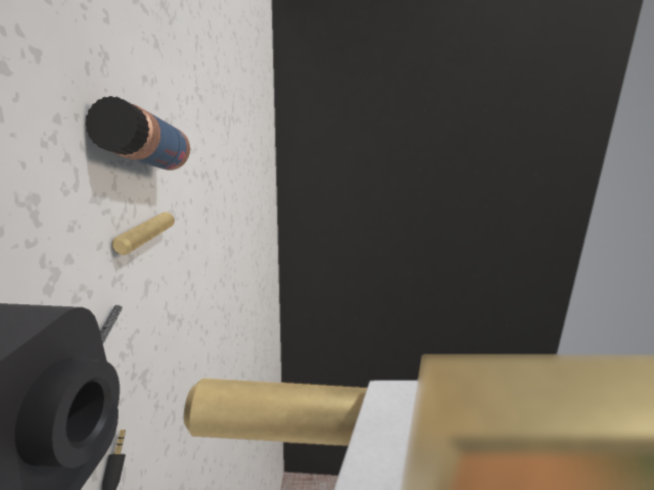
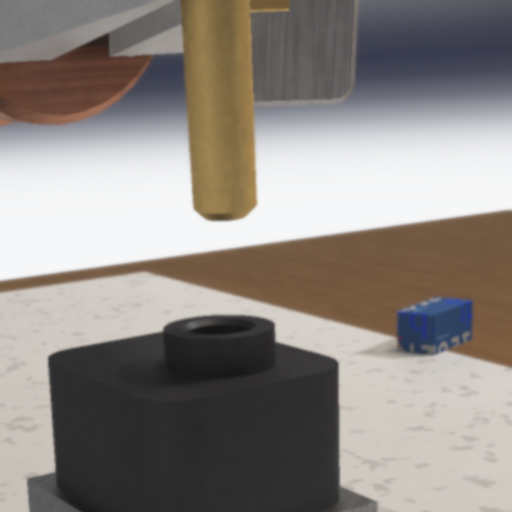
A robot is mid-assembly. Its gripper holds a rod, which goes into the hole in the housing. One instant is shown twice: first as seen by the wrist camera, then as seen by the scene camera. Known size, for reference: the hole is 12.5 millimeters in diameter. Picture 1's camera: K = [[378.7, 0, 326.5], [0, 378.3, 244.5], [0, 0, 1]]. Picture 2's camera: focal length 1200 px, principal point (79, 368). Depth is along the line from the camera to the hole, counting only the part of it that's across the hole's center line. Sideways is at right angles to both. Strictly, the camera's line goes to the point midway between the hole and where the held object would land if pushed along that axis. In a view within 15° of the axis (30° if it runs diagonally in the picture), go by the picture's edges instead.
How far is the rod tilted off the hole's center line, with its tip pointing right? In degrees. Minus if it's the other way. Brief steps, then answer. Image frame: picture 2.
Tip at (225, 216)
30 mm back along its center line: (217, 53)
If it were straight, that would be at (220, 52)
The difference has a component of 2.9 px left
At about 5.57 px/mm, that's 2.9 / 5.57 = 0.5 mm
Its rear end leans asin(0.5 / 30) = 1° that way, so its tip points right
=> 1
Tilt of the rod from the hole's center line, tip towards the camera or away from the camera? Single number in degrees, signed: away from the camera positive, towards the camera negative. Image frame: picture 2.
5
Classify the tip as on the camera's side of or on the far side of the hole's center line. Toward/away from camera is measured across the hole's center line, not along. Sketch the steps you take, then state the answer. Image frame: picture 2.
Picture 2: tip at (225, 216), hole at (218, 326)
Picture 1: tip at (189, 405), hole at (90, 411)
Let g be the gap along the axis, d the offset away from picture 2's camera, and s the offset to the right in picture 2
s ≈ 2.0 mm
In picture 2 it looks 20.5 mm out along the axis: 0.98 g + 0.22 d = 20.5
In picture 1 it looks 18.9 mm out along the axis: 0.85 g - 0.51 d - 0.11 s = 18.9
Solving: g = 21.3 mm, d = -1.9 mm
=> camera's side
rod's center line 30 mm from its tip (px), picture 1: (323, 414)
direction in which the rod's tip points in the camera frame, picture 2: [0.09, 0.94, 0.33]
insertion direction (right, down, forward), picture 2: [0.06, 0.97, 0.24]
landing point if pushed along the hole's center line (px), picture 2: (229, 328)
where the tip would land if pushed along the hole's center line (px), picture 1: (97, 400)
